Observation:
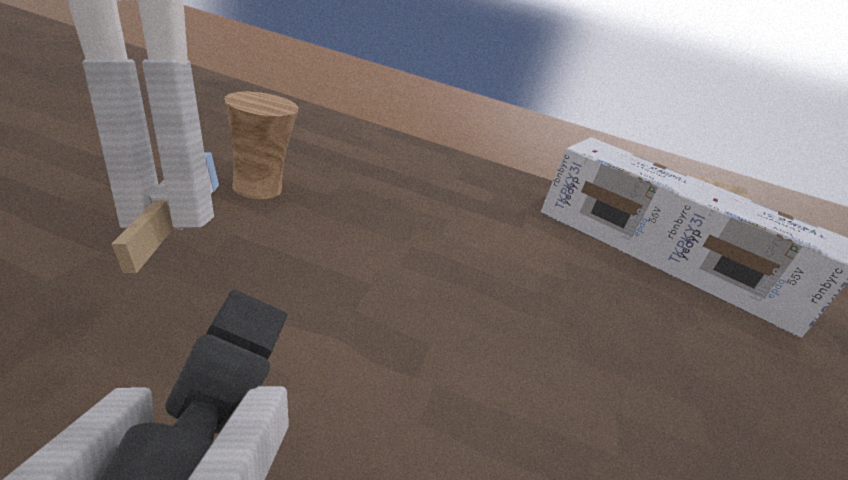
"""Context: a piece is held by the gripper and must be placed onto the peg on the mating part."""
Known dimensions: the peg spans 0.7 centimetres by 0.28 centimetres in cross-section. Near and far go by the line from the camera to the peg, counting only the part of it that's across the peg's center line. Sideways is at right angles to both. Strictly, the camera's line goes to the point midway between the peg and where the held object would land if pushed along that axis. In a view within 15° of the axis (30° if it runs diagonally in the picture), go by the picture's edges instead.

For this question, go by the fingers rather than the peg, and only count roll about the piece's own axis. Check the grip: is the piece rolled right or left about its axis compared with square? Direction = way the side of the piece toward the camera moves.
right

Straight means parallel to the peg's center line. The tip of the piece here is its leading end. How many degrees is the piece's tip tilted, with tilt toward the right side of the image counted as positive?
2°

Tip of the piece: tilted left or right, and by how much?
Right by 2°

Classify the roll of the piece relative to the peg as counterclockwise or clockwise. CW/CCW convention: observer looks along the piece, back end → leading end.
clockwise

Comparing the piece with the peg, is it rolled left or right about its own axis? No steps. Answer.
right

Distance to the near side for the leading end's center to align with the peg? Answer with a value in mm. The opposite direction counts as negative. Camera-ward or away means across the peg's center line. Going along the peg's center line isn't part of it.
0.1

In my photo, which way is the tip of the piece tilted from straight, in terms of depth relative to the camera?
Toward the camera

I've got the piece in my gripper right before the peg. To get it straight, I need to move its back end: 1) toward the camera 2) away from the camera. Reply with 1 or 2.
1
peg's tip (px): [124, 258]
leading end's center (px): [248, 324]
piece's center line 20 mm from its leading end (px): [208, 402]
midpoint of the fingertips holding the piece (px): [202, 407]
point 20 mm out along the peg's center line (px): [62, 327]
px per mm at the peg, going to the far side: 3.8
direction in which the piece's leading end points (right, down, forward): [0.06, -0.57, 0.82]
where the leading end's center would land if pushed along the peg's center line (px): [249, 320]
